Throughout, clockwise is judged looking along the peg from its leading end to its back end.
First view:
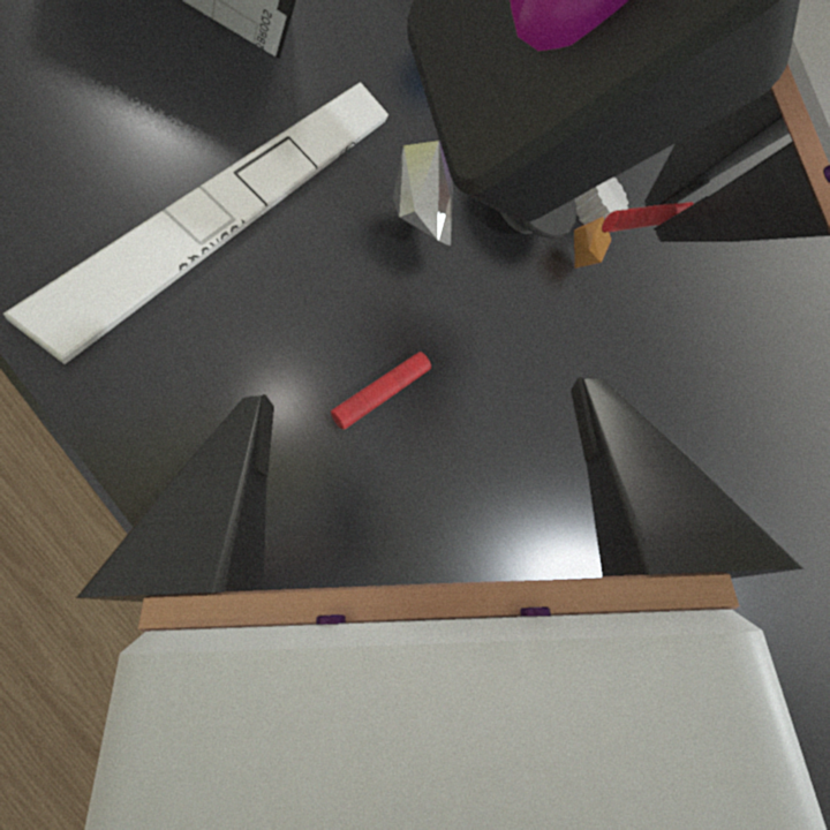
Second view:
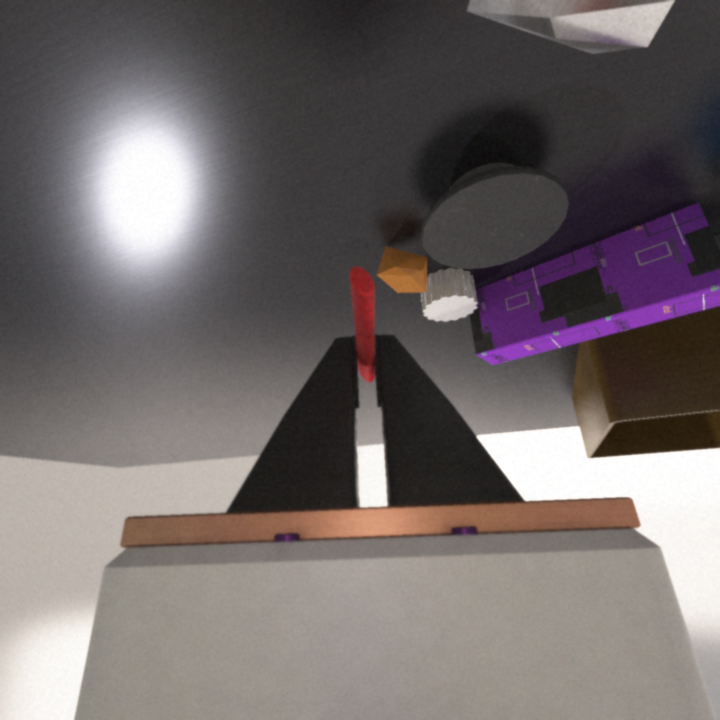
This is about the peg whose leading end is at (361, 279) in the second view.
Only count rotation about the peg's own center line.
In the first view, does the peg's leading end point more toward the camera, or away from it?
toward
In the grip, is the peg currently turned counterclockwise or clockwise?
counterclockwise
